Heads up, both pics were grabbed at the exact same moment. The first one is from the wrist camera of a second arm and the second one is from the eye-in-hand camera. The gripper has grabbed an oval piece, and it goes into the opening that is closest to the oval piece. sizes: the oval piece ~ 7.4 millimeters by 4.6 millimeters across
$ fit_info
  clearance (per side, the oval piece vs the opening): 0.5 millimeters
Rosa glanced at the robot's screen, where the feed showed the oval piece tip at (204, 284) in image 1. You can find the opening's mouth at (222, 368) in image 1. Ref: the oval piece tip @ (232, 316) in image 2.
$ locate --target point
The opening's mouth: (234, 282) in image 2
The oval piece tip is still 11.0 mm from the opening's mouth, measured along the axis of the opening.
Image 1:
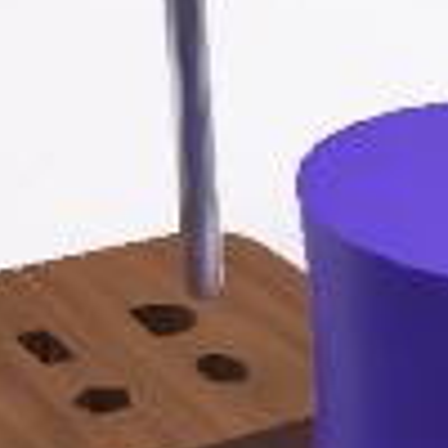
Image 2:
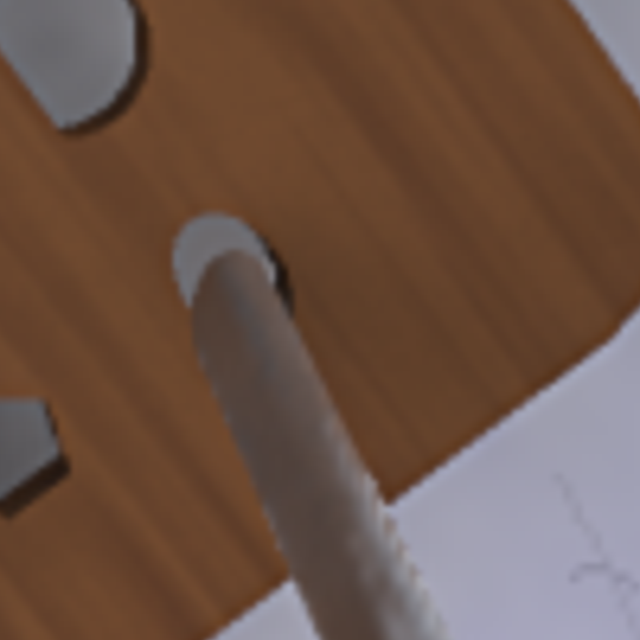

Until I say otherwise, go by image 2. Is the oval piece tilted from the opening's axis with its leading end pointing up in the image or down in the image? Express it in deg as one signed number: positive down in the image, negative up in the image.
-9
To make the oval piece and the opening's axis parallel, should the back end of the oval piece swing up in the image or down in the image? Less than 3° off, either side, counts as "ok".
up
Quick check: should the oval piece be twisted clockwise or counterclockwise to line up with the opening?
counterclockwise
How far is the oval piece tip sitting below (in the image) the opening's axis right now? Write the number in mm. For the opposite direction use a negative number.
0
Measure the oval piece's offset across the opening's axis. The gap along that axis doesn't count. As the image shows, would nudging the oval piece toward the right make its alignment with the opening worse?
No
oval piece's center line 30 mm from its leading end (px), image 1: (188, 49)
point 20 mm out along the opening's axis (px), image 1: (219, 213)
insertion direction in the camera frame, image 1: [-0.03, 0.88, 0.47]
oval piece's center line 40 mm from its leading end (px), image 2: (364, 598)
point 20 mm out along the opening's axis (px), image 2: (300, 338)
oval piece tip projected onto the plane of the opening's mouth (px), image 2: (199, 286)
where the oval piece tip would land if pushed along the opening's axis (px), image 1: (205, 368)
